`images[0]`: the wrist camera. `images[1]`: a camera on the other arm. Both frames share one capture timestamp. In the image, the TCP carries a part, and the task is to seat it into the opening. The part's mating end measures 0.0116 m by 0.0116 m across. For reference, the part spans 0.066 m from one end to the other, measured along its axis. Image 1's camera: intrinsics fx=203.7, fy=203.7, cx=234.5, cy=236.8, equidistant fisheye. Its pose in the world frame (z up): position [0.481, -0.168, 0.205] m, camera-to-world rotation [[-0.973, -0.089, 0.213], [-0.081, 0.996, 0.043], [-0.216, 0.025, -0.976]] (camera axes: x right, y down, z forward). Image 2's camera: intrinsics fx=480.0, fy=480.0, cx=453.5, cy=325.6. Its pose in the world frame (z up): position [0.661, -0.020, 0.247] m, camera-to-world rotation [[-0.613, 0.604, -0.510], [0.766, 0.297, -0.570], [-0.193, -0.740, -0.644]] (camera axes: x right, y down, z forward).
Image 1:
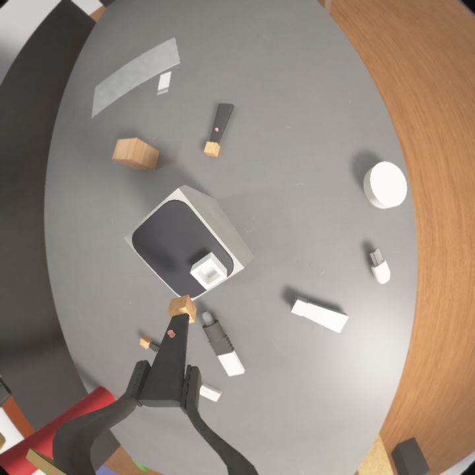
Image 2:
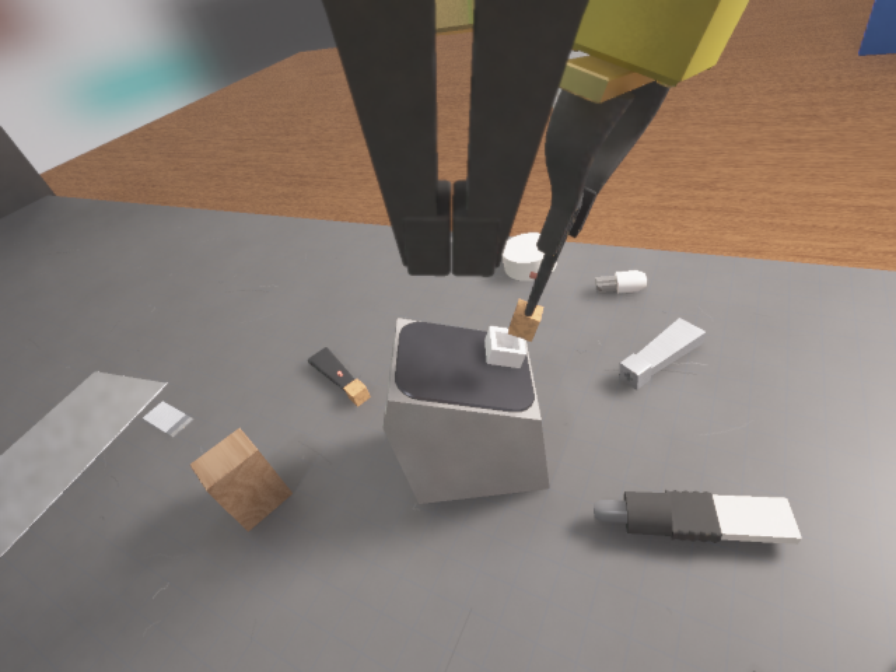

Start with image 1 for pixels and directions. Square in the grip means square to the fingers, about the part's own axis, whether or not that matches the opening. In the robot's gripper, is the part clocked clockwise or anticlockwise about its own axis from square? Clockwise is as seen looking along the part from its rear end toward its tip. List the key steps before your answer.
Across its tip, its midline runs from (176, 305) to (192, 301)
Square in the fingers, that would run from (175, 303) to (193, 303)
So it's rolled about 17° anticlockwise
Answer: Anticlockwise
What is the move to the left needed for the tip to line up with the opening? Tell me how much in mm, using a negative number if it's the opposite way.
-10.6
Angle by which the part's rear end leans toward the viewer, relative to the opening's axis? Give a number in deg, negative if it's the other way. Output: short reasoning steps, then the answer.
Tip at (184, 303)
50 mm back along its center line: (166, 372)
If it were straight, that would be at (165, 373)
The difference has a component of 1.2 px toward the viewer
At about 1.06 px/mm, that's 1.2 / 1.06 = 1.1 mm
Its rear end leans asin(1.1 / 50) = 1° that way, so its tip points away from the viewer
Answer: 1
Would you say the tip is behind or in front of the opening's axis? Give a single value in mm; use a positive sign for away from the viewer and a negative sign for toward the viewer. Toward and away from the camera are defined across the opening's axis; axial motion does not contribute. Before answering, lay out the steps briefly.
Image 1: tip at (184, 303), opening at (208, 275)
Image 2: tip at (521, 330), opening at (507, 339)
Let g be the gap along the axis, d the offset away from image 1's camera, and s the offset to the right in image 1
s ≈ -10.6 mm
In image 1 it looks 20.2 mm out along the axis: 0.52 g + 0.85 d + 0.06 s = 20.2
In image 2 it looks 6.0 mm out along the axis: 0.78 g - 0.35 d + 0.53 s = 6.0
Solving: g = 20.3 mm, d = 12.1 mm
Answer: 12.1
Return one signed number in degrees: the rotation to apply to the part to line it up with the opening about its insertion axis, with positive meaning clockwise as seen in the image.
-17
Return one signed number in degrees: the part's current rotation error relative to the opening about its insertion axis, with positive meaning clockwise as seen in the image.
17
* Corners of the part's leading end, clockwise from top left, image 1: (172, 298), (188, 294), (196, 308), (180, 312)
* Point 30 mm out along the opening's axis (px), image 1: (203, 303)
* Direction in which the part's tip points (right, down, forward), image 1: [-0.04, -0.33, 0.94]
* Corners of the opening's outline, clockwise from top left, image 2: (495, 330), (517, 333), (520, 349), (497, 346)
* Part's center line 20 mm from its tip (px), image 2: (534, 295)
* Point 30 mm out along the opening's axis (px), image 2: (525, 293)
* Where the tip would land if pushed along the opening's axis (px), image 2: (508, 361)
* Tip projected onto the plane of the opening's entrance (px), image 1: (189, 285)
